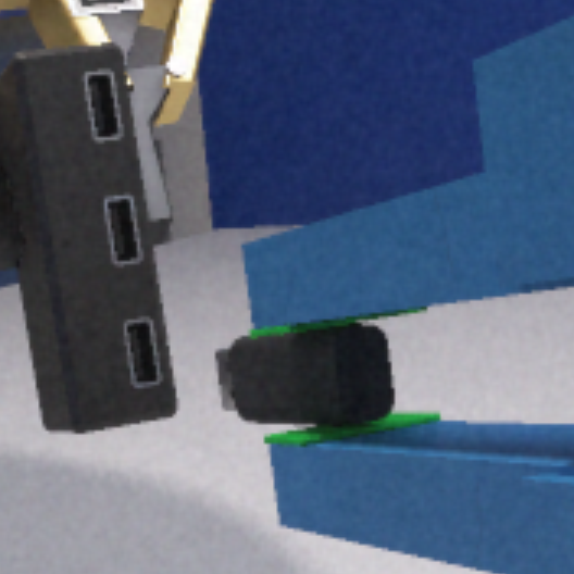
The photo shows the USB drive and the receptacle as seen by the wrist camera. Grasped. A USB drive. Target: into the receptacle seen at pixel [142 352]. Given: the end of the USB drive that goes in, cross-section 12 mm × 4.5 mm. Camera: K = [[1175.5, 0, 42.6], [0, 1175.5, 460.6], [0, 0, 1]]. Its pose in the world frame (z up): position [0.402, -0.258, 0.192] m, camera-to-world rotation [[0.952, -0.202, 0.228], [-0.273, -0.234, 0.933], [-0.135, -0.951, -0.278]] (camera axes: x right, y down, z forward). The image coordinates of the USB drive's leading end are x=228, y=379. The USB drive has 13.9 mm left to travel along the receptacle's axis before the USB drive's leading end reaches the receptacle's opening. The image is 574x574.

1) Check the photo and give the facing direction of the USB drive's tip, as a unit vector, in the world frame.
[-0.02, 0.98, -0.18]

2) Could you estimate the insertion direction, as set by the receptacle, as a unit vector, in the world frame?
[0.00, 0.98, -0.20]

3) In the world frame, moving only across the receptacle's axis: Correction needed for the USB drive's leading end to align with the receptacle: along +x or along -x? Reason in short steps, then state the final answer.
Move toward the bottom of the picture ≈ -7.4 mm, along [-0.07, -0.20, -0.98]
Move to the far side ≈ -12.2 mm, along [1.00, -0.01, -0.07]
x: -7.4 × -0.07 + -12.2 × 1.0 = -11.7 mm
So: -x

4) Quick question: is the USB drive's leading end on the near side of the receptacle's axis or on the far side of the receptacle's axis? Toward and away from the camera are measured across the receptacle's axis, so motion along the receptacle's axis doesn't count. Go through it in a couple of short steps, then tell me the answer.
Tip at x=228, y=379, receptacle at x=142, y=352
Gap along the axis ≈ 13.9 mm
Pushed straight in, it lands at x=202, y=381
Its miss has a component of 56.2 px to the far side
Scale that way ≈ 4.61 px/mm
Offset = 56.2 / 4.61 = 12.2 mm
So: Far side

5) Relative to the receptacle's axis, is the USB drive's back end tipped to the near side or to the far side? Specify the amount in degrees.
Far side, 1 degree

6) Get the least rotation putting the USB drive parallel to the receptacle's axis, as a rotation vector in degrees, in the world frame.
[-1, 0, -1]

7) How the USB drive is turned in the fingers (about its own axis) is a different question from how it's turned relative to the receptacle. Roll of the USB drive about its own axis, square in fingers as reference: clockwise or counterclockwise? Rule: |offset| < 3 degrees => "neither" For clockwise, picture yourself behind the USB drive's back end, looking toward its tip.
neither

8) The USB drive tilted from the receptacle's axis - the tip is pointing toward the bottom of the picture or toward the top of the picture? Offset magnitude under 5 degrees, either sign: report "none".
none
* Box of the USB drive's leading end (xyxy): [214, 347, 243, 411]
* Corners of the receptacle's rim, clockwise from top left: x=126, y=324, x=148, y=321, x=158, y=380, x=136, y=384
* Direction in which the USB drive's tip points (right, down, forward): [-0.27, -0.05, 0.96]
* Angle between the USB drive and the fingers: 0 degrees
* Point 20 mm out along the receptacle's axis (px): x=176, y=346
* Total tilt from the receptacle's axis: 2 degrees
